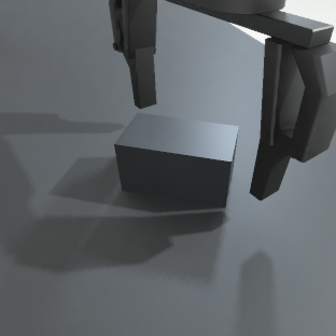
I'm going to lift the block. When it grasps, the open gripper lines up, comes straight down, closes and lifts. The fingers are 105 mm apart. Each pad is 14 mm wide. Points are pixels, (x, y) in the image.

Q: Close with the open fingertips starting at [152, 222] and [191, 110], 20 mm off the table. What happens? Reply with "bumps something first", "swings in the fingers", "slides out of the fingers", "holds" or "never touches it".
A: holds
